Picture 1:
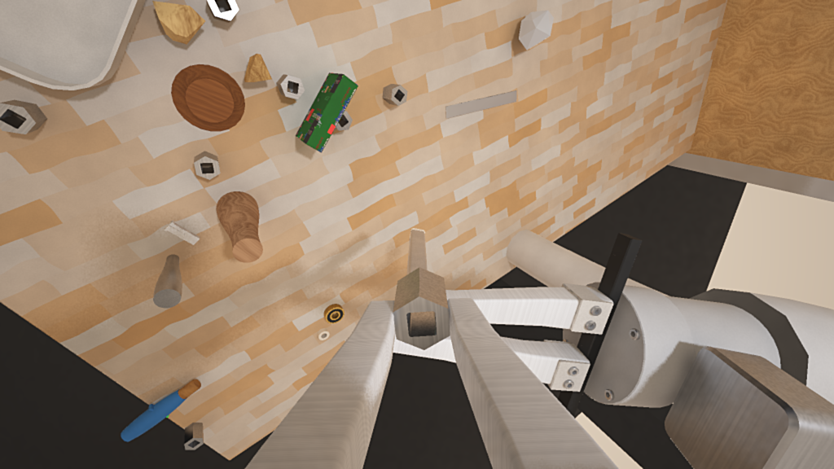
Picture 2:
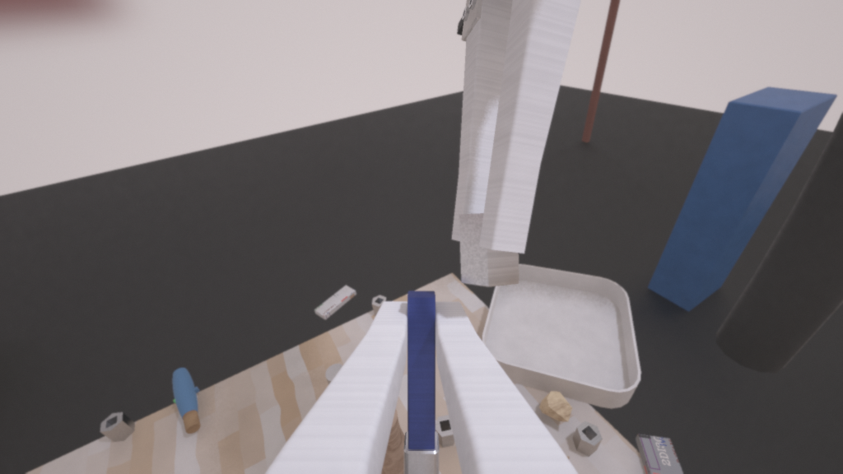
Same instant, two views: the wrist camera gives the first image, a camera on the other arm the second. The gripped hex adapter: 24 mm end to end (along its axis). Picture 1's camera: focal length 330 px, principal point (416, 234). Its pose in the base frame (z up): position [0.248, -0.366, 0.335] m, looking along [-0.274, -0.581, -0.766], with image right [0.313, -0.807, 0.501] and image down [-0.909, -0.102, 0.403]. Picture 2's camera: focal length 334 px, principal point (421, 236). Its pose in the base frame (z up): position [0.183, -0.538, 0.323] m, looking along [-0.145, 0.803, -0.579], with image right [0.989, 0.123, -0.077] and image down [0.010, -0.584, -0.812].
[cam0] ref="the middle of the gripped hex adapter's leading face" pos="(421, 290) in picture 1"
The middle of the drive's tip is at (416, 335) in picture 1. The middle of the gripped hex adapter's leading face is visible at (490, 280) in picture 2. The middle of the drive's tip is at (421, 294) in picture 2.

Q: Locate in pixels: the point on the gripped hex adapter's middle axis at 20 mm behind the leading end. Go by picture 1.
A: (421, 318)
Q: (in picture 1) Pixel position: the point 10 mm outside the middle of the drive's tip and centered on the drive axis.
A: (416, 349)
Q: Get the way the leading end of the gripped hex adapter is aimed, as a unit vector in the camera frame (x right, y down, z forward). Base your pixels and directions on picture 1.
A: [0.01, -0.33, 0.94]
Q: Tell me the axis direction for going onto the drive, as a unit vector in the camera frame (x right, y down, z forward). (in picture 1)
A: [0.00, -0.29, 0.96]
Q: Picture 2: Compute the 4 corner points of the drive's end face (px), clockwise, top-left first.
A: (408, 290), (434, 290), (435, 297), (407, 297)
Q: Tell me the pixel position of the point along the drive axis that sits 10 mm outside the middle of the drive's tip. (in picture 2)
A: (421, 265)
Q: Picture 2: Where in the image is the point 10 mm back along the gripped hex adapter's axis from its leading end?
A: (489, 252)
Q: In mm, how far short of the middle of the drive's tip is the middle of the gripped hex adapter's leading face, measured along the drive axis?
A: 4.4 mm
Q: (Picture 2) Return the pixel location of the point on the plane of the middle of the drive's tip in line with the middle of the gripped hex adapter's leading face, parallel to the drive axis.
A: (490, 292)
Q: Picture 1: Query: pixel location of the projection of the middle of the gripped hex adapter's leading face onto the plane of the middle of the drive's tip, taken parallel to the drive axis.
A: (421, 286)
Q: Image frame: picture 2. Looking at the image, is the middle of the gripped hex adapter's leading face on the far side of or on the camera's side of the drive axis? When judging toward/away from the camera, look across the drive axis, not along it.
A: far side
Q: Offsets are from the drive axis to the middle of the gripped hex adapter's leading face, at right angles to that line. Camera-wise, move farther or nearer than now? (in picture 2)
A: Nearer
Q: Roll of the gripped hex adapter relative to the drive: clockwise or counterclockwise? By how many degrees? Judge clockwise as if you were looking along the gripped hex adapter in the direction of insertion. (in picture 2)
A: counterclockwise, 15°
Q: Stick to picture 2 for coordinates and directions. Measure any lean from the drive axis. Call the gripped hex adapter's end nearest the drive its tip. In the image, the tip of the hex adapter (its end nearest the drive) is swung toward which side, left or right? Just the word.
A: right
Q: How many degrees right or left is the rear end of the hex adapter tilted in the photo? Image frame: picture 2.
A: 3° left.
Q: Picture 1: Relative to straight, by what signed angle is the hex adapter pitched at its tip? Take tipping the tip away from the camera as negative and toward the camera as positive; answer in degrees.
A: +3°
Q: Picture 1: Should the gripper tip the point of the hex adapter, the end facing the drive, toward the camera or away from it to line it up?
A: Away from it
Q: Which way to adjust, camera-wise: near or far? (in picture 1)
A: Far.
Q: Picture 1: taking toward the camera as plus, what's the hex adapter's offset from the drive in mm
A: +24.3 mm
